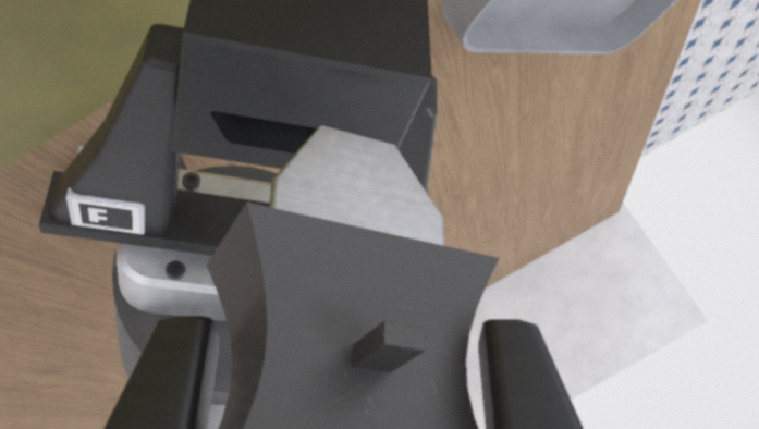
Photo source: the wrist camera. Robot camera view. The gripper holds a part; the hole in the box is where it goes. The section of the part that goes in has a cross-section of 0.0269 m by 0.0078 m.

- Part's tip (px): (353, 141)
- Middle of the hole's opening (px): (287, 138)
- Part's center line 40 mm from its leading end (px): (347, 401)
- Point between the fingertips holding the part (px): (348, 331)
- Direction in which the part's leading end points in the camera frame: [0.01, -0.84, 0.54]
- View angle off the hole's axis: 52°
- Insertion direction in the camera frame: [0.01, -0.80, 0.60]
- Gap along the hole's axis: 9 mm
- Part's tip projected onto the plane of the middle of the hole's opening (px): (355, 96)
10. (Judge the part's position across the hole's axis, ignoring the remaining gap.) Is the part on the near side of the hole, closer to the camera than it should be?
Yes
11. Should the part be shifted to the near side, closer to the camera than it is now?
No
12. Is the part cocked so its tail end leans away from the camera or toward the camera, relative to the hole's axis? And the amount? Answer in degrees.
Away, 4°
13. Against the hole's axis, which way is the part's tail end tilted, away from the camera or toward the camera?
Away
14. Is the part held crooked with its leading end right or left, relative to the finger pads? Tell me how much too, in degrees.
0°
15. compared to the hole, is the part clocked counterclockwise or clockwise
clockwise
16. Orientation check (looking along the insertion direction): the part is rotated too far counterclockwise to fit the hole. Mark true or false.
False
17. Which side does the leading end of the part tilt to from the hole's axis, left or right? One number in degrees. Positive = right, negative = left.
0
